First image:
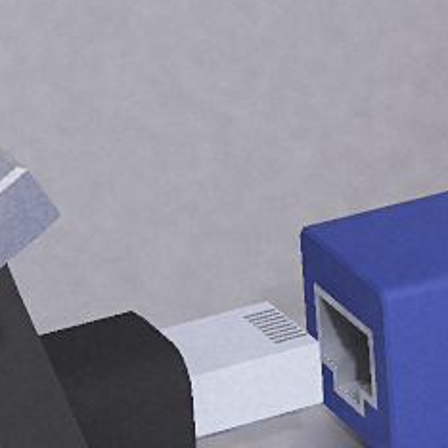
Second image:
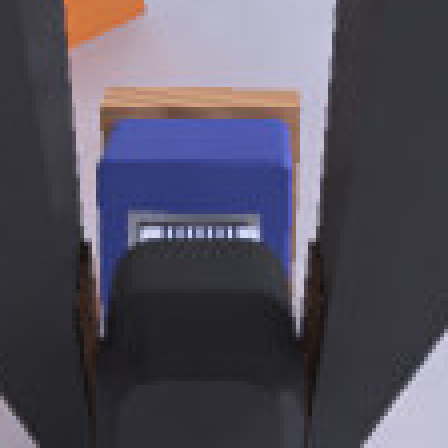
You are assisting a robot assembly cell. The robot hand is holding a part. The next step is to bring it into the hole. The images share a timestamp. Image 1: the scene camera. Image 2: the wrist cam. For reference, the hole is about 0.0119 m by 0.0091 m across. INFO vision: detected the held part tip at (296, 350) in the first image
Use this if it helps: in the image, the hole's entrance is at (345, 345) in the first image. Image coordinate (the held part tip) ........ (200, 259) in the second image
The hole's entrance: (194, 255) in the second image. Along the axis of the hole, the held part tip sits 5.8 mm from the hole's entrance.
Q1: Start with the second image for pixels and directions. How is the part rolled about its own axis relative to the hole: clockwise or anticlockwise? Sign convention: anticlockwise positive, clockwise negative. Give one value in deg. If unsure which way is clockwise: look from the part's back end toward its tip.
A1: 0
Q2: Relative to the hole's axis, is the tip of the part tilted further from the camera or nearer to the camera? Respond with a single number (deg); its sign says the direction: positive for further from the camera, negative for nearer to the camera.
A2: 1
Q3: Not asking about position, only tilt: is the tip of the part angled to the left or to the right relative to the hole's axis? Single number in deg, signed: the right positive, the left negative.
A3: -2
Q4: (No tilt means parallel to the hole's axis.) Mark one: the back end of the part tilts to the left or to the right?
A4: right
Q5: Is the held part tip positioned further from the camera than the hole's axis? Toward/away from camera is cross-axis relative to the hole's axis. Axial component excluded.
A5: No
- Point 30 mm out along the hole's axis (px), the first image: (72, 416)
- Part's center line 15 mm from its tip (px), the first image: (162, 387)
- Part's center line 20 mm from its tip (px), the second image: (200, 326)
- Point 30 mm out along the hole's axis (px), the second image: (180, 358)
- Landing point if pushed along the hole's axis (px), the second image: (201, 243)
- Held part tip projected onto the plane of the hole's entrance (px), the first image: (348, 337)
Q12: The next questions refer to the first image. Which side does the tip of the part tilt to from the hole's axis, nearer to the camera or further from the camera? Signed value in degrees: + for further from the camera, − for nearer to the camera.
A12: 2
